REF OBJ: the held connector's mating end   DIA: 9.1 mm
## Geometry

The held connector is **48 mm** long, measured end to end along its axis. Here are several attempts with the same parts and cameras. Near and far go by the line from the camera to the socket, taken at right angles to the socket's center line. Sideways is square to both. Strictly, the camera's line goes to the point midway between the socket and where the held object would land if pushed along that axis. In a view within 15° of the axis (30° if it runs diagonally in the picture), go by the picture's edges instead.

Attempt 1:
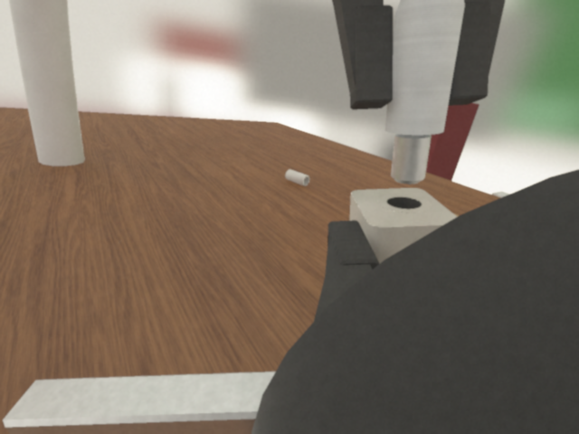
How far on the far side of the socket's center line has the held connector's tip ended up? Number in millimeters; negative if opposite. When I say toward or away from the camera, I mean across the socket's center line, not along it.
0.0
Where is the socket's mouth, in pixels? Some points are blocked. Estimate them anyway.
(403, 202)
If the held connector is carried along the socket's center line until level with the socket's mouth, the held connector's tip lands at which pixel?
(404, 202)
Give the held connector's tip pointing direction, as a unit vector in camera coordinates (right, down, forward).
[0.04, 0.91, 0.41]

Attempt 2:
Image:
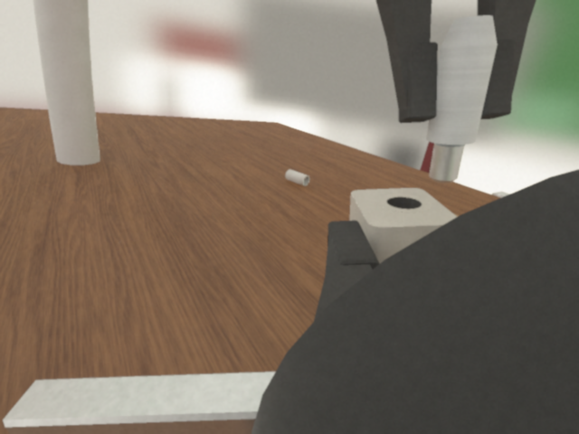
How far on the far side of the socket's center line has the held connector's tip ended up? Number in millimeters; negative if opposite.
25.5
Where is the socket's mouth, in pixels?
(403, 202)
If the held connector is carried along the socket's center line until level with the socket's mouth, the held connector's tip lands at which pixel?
(442, 180)
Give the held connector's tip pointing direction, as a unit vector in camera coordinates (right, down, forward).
[0.04, 0.90, 0.43]

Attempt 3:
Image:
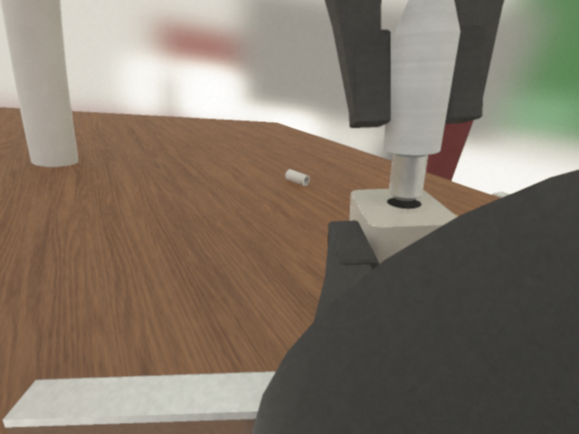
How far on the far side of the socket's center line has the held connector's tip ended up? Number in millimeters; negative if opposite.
0.0
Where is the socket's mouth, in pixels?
(403, 202)
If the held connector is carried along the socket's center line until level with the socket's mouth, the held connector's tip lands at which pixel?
(403, 202)
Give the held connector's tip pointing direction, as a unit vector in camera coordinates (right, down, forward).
[0.04, 0.91, 0.41]

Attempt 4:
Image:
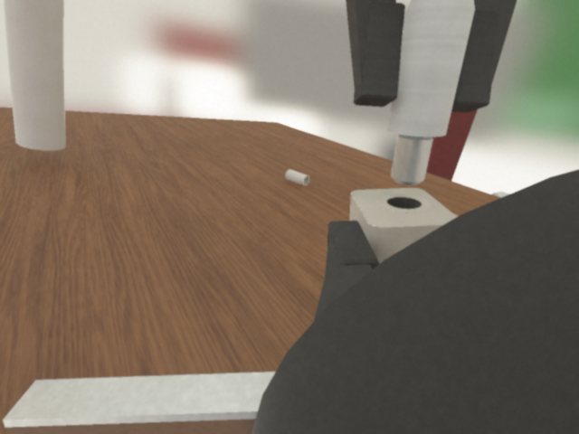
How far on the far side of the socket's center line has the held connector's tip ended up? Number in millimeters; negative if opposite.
0.2
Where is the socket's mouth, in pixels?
(403, 202)
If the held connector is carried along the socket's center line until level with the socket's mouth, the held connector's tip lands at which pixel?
(403, 202)
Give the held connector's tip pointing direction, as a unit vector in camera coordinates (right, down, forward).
[-0.02, 0.91, 0.42]

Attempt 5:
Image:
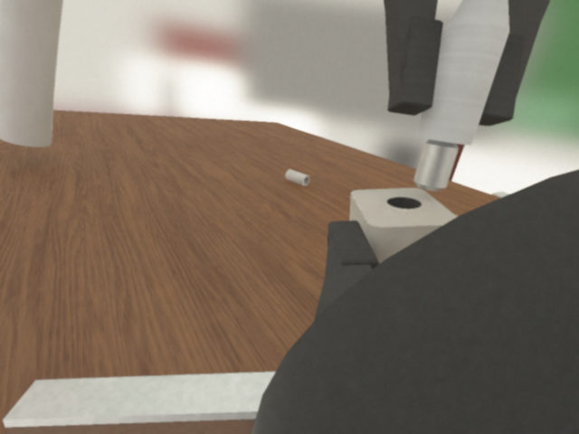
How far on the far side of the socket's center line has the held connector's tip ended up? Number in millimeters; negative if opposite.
5.4
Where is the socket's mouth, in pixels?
(403, 202)
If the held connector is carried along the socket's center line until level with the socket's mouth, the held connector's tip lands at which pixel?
(426, 198)
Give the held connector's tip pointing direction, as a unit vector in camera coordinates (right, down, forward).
[-0.13, 0.93, 0.34]

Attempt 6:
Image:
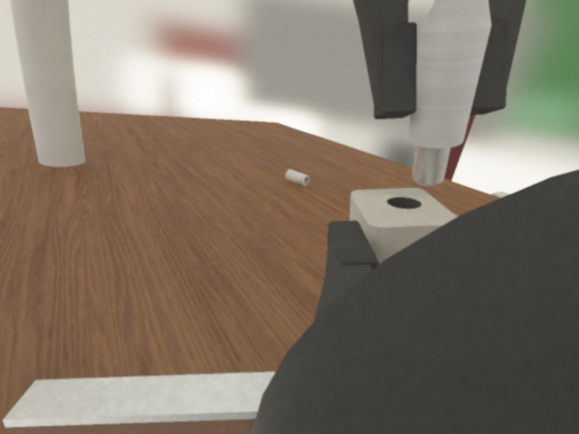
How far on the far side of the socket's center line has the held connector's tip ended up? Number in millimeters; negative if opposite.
10.5
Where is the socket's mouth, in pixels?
(403, 202)
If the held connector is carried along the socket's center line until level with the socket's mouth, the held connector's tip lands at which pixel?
(424, 193)
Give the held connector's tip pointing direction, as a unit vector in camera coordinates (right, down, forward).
[0.10, 0.81, 0.58]

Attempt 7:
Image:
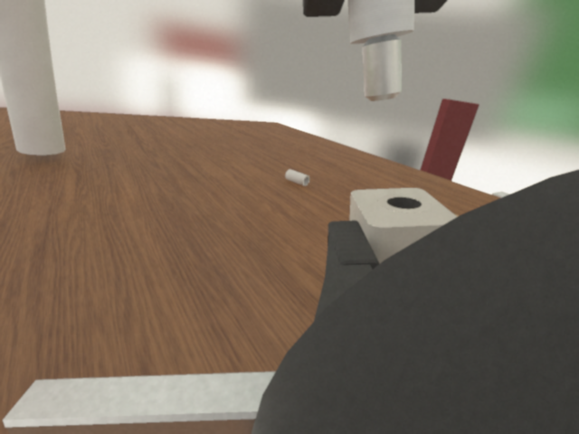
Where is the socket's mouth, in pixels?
(403, 202)
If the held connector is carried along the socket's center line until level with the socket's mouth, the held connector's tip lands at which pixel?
(374, 202)
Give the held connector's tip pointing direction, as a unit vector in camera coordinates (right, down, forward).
[0.15, 0.91, 0.39]

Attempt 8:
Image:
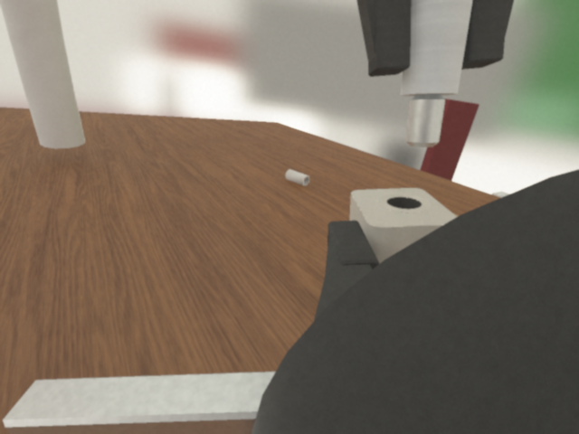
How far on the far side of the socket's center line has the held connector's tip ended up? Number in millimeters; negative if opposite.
8.1
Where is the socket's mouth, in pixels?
(403, 202)
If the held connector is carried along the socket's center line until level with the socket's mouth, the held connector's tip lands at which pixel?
(414, 194)
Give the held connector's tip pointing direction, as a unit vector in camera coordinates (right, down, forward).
[0.00, 0.95, 0.32]
